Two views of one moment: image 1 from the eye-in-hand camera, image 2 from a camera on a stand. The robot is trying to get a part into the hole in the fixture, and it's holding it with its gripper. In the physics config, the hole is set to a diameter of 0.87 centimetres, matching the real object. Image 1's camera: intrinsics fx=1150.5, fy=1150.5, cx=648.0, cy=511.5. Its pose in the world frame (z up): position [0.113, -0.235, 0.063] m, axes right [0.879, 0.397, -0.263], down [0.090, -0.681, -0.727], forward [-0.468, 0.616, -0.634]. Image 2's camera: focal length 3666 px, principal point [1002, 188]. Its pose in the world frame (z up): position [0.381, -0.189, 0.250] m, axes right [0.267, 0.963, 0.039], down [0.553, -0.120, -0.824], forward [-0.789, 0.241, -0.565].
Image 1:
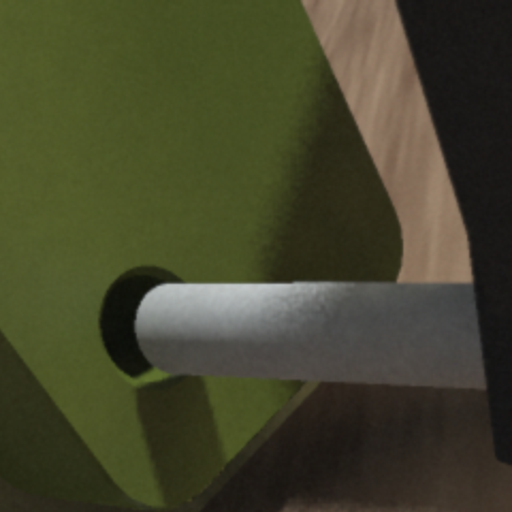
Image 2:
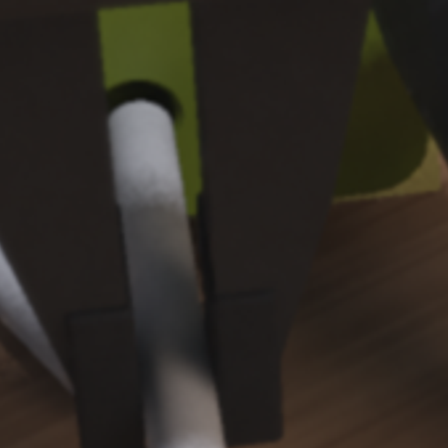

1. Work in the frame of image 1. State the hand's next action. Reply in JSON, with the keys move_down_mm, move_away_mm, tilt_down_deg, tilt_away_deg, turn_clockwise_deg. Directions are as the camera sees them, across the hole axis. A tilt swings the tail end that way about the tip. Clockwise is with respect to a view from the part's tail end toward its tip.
{"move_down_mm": 0.0, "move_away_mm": 0.0, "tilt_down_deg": 0, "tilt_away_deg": 0, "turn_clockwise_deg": 0}
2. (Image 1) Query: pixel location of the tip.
[174, 329]
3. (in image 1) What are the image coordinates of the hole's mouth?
[153, 328]
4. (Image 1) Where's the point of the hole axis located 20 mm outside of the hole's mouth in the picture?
[337, 332]
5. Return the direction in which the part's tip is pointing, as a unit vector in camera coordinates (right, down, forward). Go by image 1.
[-0.88, -0.09, 0.47]
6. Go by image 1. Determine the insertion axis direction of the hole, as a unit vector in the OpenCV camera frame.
[-0.88, -0.09, 0.47]
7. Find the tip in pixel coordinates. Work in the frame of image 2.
[138, 130]
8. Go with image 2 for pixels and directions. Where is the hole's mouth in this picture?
[136, 118]
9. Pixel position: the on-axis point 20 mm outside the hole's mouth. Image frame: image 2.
[152, 219]
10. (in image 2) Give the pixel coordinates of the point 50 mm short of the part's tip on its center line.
[179, 403]
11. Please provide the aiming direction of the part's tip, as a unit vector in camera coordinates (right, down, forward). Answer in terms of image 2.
[-0.27, -0.55, 0.79]
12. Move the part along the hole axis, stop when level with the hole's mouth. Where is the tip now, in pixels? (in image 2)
[136, 118]
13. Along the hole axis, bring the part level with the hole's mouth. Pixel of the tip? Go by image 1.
[153, 328]
